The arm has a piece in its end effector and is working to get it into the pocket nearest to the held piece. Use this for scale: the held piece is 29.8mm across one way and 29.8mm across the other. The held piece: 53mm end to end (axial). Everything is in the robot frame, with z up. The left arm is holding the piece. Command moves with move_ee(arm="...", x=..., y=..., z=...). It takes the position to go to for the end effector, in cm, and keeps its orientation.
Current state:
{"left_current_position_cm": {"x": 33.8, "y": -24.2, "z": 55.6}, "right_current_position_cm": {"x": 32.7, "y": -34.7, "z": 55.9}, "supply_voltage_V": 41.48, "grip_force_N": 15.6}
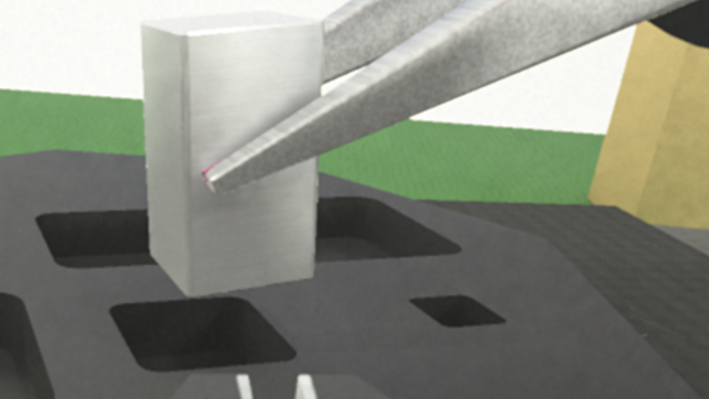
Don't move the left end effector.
move_ee(arm="left", x=33.8, y=-24.2, z=55.6)
